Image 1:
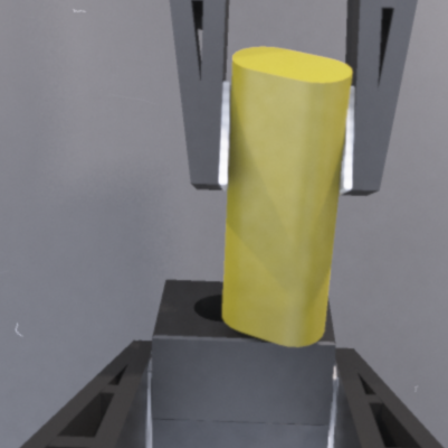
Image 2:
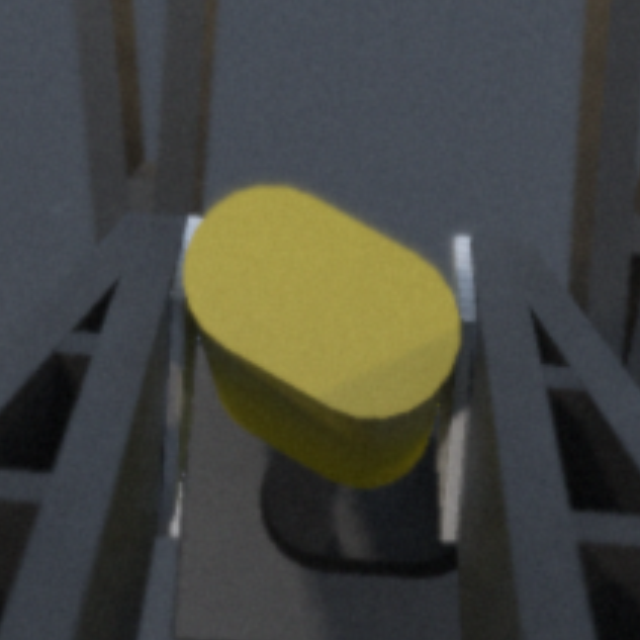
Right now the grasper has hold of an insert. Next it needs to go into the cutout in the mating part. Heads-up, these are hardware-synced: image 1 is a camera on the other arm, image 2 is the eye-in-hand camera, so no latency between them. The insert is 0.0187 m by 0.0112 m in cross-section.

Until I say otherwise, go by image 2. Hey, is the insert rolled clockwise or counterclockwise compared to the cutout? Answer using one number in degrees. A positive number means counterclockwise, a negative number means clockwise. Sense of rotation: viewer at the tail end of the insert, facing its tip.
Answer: -26

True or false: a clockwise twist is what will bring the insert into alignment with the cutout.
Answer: False

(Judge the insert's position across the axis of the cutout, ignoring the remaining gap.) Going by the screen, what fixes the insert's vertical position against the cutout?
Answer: Bring it lower

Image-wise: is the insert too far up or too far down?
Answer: Too far up

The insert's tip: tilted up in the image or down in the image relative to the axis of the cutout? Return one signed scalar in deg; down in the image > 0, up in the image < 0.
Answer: +9

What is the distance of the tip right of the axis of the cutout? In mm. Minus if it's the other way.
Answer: -4.3

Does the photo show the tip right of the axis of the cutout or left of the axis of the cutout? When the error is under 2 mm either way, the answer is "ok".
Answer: left

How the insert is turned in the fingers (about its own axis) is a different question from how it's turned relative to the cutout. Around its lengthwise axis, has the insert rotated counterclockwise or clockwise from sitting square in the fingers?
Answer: clockwise
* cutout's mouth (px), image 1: (245, 308)
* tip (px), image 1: (272, 321)
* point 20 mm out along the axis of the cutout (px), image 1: (249, 206)
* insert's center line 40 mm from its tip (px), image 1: (288, 108)
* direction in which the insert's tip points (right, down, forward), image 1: [-0.05, 0.86, 0.51]
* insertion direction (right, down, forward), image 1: [-0.04, 0.93, 0.37]
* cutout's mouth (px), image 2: (375, 503)
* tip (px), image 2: (322, 395)
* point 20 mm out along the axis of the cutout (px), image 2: (380, 522)
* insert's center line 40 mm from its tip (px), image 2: (321, 317)
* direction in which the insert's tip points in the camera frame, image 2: [0.01, 0.30, 0.95]
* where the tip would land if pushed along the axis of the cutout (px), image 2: (322, 394)
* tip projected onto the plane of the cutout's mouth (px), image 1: (272, 330)

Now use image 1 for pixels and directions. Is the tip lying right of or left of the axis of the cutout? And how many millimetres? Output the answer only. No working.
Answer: right, 5.0 mm

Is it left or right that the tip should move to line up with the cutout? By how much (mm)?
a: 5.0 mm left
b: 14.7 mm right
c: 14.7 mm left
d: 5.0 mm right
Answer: a

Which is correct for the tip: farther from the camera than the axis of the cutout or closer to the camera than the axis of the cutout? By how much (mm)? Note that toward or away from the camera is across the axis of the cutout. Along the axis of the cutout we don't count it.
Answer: closer, 8.4 mm

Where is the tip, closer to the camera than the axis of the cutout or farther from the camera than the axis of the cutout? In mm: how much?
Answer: closer, 8.4 mm
